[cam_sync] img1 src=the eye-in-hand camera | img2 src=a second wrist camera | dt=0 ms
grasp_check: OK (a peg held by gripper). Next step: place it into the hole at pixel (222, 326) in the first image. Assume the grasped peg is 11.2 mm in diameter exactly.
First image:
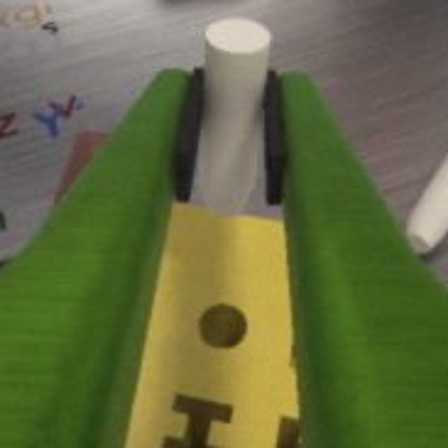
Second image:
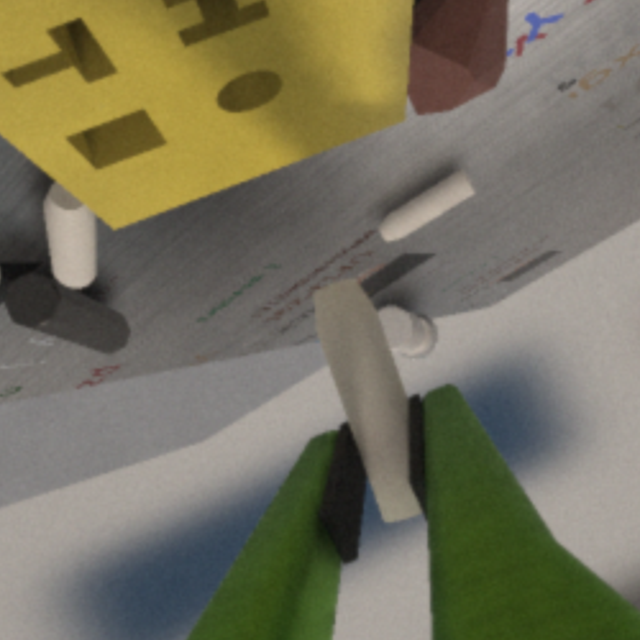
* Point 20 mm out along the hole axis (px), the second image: (293, 205)
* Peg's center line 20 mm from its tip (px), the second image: (372, 394)
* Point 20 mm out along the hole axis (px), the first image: (223, 276)
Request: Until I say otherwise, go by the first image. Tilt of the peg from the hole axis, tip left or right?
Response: Left
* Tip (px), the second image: (334, 286)
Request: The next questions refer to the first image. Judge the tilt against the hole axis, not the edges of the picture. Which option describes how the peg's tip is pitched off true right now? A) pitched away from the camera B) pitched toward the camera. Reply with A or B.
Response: B
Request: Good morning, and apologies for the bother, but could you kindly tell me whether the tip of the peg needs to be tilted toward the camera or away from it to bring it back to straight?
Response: Away
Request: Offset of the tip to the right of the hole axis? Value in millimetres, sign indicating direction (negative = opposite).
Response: +0.3
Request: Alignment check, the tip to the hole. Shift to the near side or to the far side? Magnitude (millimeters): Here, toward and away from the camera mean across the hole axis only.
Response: 9.0 mm to the near side
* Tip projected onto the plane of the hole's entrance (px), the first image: (224, 291)
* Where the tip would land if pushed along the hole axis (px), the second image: (267, 113)
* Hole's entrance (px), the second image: (250, 92)
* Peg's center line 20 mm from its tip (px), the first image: (230, 131)
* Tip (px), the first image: (225, 204)
